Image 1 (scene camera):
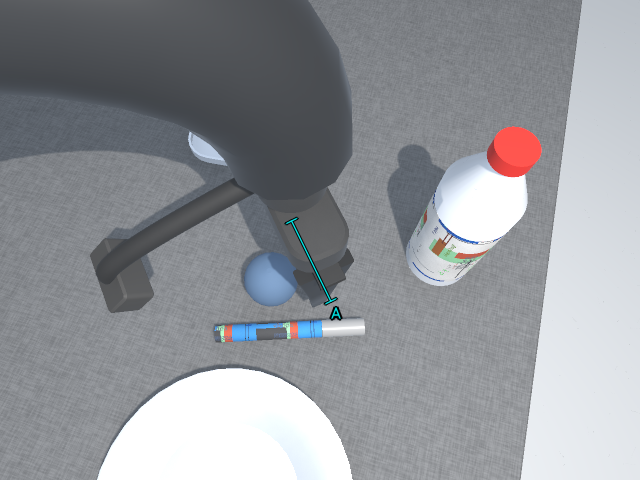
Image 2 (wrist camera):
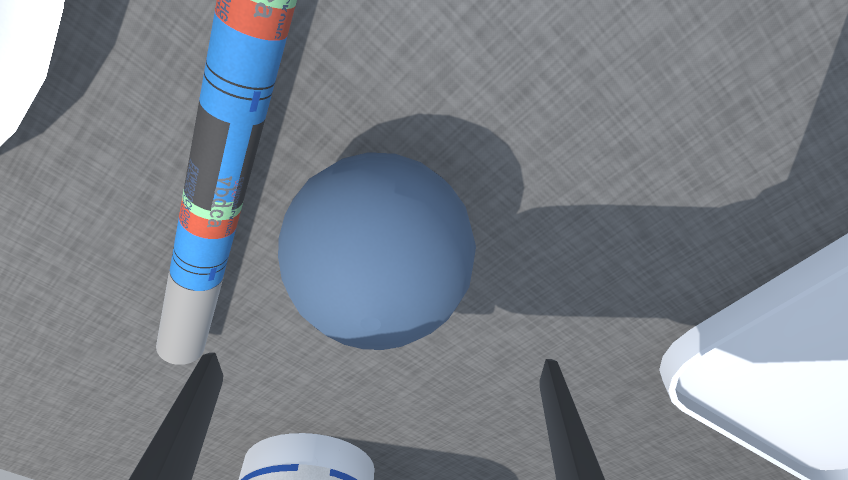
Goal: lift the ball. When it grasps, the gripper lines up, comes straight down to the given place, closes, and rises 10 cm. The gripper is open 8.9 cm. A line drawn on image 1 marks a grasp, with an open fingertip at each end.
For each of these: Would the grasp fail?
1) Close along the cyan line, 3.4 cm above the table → Yes.
